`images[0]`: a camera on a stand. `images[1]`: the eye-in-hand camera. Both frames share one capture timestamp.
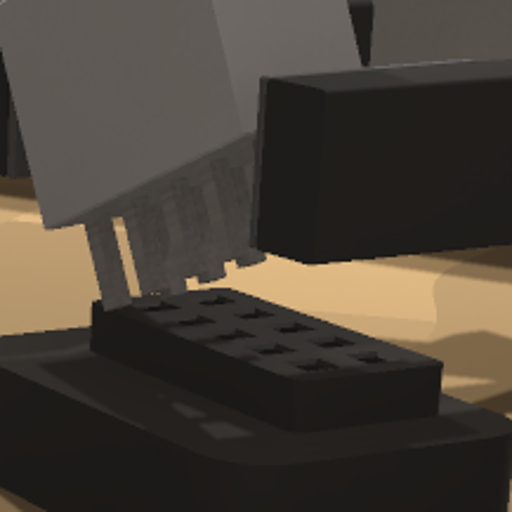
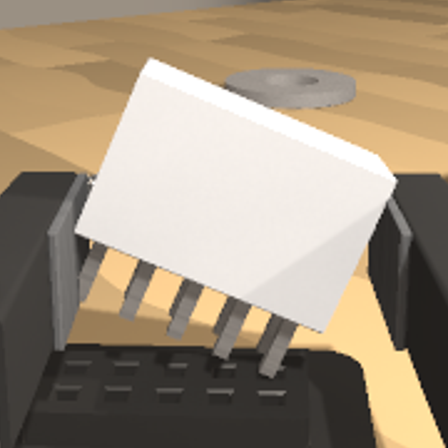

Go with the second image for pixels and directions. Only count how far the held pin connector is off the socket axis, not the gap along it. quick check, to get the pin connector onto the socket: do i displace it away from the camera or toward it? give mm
toward the camera, 5.3 mm

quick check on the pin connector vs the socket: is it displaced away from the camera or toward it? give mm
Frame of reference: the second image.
away from the camera, 5.3 mm

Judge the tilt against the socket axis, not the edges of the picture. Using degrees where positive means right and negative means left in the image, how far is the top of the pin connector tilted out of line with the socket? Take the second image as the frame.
24°

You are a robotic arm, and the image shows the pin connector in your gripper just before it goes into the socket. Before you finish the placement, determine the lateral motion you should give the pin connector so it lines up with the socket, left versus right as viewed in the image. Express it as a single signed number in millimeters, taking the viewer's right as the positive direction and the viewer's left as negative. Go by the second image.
-0.8 mm

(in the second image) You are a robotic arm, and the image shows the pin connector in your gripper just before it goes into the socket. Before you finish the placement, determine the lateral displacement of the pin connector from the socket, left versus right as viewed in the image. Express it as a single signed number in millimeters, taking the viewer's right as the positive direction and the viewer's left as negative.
+0.8 mm

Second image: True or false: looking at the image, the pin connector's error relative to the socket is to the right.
True

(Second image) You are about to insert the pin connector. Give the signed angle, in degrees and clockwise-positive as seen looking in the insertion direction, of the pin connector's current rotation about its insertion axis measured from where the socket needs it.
-3°

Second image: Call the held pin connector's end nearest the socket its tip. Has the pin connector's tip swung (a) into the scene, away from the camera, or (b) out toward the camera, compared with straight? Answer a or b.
b

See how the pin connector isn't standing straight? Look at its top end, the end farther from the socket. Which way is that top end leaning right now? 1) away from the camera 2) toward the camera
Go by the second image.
1

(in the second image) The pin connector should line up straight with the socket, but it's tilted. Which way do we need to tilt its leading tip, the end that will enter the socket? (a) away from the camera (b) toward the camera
a
